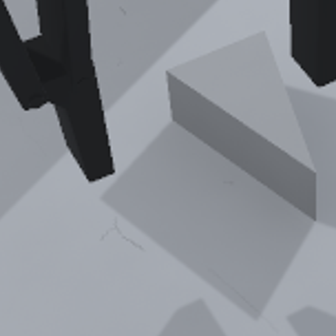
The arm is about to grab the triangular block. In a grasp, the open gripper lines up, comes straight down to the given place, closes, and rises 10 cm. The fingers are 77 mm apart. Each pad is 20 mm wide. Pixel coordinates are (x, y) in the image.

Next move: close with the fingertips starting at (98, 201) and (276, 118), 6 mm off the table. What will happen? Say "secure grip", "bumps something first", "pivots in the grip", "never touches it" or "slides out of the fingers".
bumps something first
